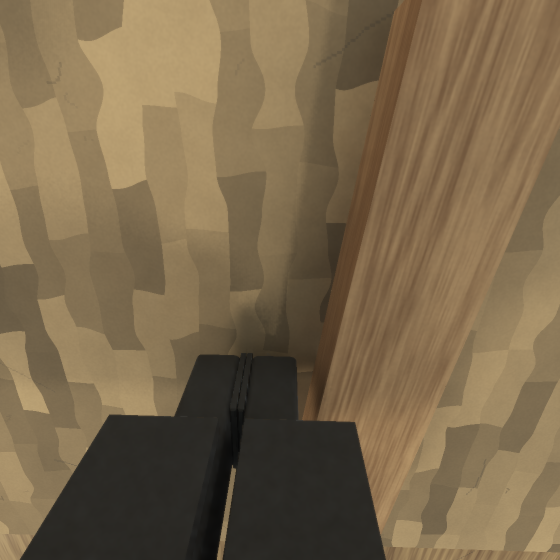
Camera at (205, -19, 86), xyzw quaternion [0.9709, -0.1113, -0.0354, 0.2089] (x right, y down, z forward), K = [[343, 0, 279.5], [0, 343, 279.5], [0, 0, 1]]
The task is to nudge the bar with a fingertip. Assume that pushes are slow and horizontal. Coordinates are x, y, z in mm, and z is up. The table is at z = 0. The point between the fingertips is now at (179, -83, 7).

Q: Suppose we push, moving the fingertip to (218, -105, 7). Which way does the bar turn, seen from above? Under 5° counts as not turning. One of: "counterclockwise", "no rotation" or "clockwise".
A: counterclockwise
